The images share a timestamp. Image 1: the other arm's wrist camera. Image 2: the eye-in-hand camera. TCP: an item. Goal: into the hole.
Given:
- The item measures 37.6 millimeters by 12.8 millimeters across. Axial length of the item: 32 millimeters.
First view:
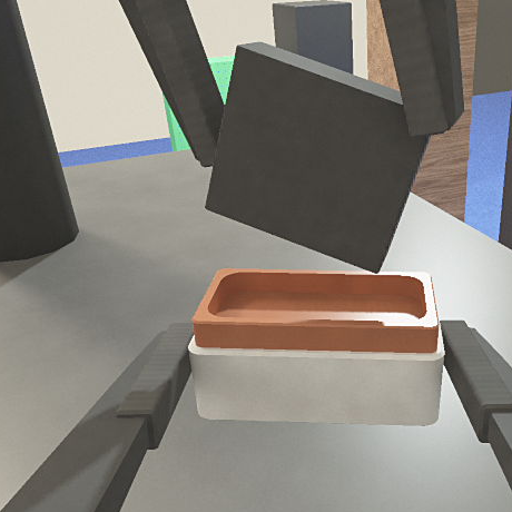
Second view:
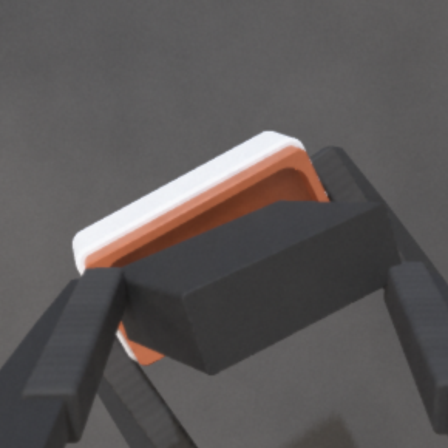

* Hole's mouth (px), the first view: (319, 294)
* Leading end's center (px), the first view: (299, 231)
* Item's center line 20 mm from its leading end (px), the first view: (325, 139)
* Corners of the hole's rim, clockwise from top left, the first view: (225, 271), (422, 275), (428, 321), (202, 316)
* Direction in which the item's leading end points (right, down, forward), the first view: [-0.29, 0.83, 0.48]
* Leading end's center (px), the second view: (208, 267)
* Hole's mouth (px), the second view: (223, 257)
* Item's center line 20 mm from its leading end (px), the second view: (263, 277)
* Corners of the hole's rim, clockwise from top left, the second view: (97, 270), (298, 159), (340, 245), (147, 355)
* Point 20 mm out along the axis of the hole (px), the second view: (247, 282)
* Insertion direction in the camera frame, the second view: [-0.27, -0.18, 0.94]
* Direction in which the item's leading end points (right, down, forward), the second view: [-0.51, -0.03, 0.86]
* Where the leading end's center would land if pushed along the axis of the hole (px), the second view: (196, 251)
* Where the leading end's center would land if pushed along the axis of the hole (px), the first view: (301, 286)

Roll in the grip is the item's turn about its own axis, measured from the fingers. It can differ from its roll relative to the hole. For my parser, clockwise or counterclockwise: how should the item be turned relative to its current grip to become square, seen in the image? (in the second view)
clockwise

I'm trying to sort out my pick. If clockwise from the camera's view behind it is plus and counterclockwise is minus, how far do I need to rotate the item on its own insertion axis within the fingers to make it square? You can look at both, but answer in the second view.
19°

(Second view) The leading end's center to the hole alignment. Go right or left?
Right

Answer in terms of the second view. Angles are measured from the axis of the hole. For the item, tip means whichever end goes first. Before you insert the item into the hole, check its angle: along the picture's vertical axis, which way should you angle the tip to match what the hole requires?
Up

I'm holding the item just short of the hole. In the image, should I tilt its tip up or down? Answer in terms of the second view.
Up

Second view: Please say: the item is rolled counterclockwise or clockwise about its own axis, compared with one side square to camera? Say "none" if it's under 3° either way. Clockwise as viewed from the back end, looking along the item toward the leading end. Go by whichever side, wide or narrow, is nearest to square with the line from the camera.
Counterclockwise

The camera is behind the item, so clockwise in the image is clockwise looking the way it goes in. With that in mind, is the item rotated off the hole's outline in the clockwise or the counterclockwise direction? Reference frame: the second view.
It's rotated off in the clockwise direction.

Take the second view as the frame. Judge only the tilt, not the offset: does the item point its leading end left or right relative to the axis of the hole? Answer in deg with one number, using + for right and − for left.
-15

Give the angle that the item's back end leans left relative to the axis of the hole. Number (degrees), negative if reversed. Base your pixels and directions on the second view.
-15

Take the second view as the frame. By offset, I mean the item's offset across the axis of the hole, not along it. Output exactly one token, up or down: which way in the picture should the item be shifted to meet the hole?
down

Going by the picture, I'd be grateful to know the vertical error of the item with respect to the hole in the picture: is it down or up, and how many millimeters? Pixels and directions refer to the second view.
Up, 2 mm
